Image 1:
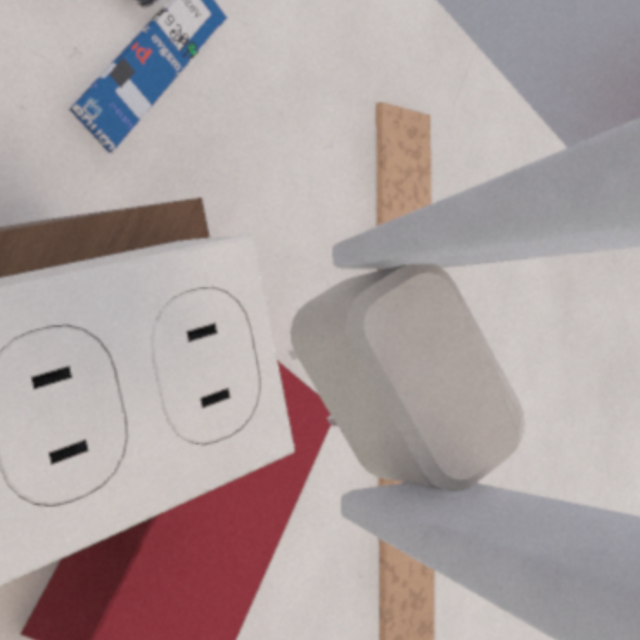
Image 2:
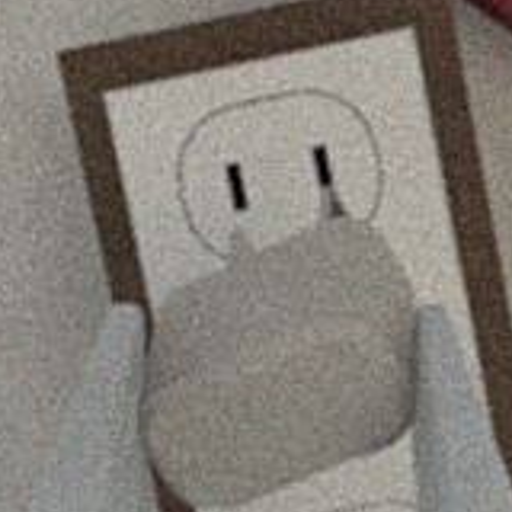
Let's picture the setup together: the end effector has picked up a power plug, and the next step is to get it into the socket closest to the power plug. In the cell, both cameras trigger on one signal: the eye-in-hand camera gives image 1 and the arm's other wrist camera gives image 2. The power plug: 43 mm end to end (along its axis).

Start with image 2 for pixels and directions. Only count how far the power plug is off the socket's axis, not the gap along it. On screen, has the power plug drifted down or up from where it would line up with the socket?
Down

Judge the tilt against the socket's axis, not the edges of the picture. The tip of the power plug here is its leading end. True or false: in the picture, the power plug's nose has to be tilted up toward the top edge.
False

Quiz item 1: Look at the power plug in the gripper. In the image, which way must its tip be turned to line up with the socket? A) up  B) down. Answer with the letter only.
B

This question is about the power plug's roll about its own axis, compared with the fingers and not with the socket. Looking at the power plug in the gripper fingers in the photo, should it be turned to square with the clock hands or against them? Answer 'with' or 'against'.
with

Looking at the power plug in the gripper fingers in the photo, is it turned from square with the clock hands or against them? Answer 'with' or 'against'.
against

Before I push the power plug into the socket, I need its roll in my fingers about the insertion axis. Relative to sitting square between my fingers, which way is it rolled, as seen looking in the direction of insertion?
Counterclockwise

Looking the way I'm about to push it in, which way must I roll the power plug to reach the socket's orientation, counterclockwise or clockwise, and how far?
Clockwise, 16°.

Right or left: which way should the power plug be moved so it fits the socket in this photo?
left

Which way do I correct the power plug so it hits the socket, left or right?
left

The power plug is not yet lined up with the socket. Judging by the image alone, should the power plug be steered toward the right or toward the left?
Toward the left

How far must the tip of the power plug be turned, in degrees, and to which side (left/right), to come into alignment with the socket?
3 degrees, left
